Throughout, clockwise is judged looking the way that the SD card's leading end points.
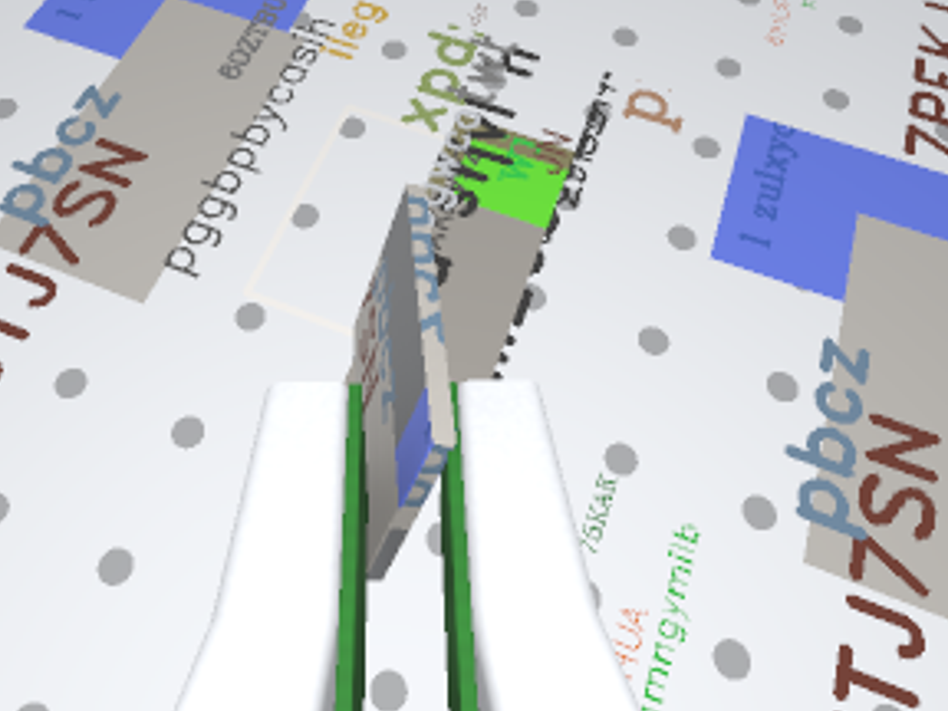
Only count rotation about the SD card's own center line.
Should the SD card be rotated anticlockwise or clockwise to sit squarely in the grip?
anticlockwise
